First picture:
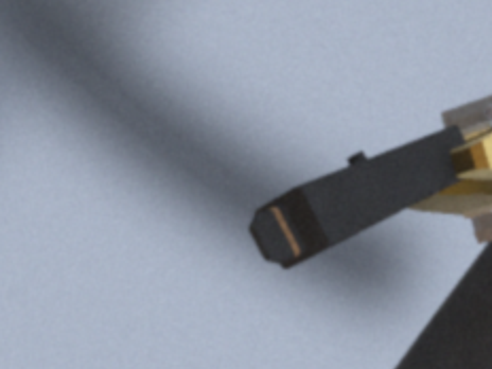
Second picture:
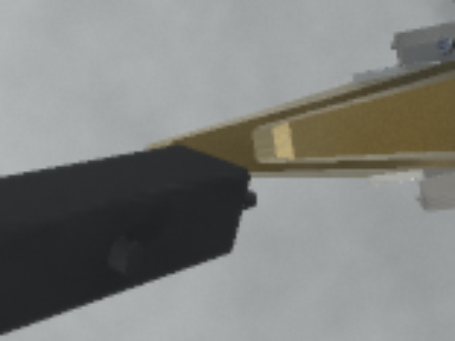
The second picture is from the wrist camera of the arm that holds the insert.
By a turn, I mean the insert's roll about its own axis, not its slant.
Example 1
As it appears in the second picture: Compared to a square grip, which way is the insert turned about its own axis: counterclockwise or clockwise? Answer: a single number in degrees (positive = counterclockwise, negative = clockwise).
-10.1
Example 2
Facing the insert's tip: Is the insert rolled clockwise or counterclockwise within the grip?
Counterclockwise
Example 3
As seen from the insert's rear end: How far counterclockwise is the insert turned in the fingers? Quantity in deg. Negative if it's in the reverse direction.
-10.1
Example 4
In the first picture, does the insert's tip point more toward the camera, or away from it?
Toward
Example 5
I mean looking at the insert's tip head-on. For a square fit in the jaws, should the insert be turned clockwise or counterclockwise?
Clockwise
